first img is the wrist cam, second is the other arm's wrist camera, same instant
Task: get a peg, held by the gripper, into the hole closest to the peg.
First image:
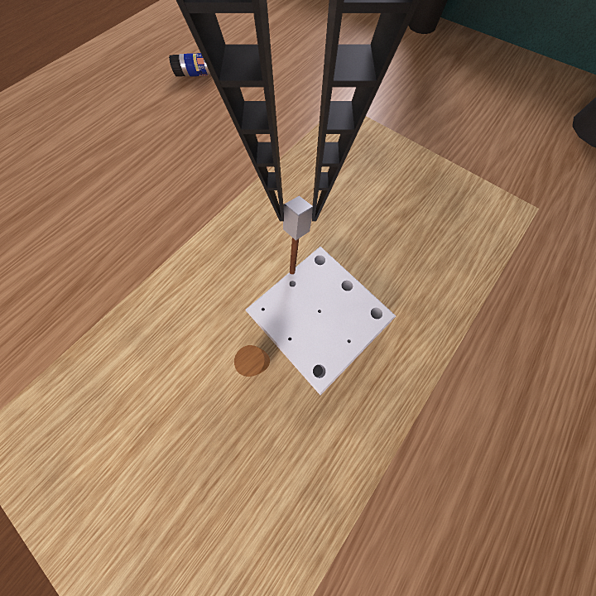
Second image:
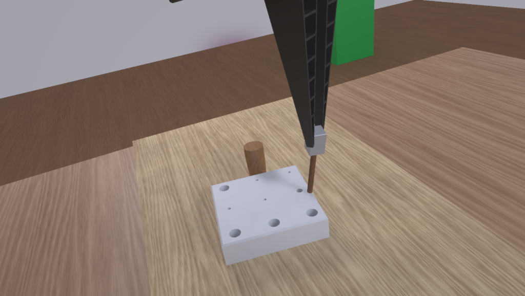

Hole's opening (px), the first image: (292, 283)
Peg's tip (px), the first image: (292, 272)
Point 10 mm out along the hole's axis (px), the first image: (292, 279)
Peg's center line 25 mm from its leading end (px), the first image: (294, 254)
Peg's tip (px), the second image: (309, 191)
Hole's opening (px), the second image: (299, 190)
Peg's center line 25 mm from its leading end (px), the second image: (311, 172)
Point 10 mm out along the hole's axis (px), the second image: (298, 182)
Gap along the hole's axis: 2 mm
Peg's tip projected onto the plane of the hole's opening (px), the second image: (309, 192)
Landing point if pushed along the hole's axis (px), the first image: (292, 272)

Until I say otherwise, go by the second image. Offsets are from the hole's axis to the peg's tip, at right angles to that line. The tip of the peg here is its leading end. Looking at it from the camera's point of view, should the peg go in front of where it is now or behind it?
behind

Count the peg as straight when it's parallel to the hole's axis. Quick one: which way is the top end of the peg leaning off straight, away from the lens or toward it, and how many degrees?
Toward the lens, 9°

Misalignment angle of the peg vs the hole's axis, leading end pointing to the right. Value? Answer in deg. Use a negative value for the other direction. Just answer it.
-8

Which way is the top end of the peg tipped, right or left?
It's tipped right.
